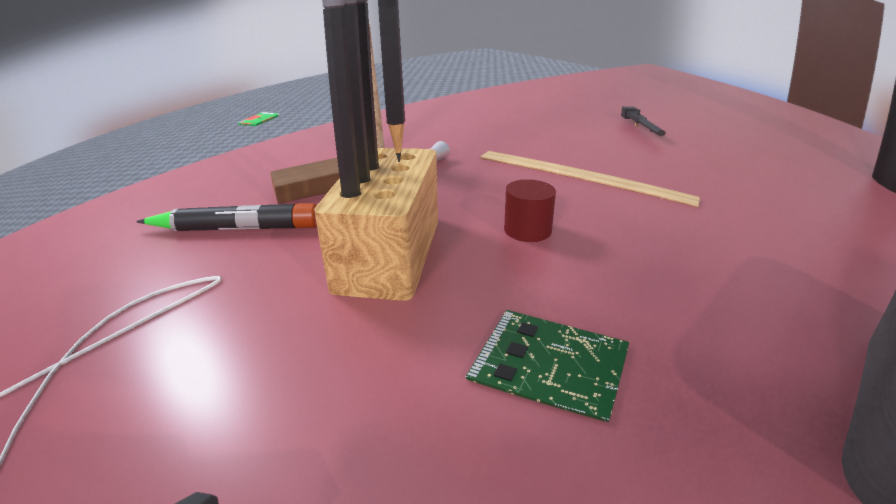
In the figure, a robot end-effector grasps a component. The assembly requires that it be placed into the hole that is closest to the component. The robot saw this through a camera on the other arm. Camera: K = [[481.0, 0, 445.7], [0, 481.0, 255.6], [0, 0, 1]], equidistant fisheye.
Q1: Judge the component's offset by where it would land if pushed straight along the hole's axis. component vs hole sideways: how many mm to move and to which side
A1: 3.5 mm, left
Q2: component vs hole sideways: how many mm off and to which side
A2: 3.5 mm, right
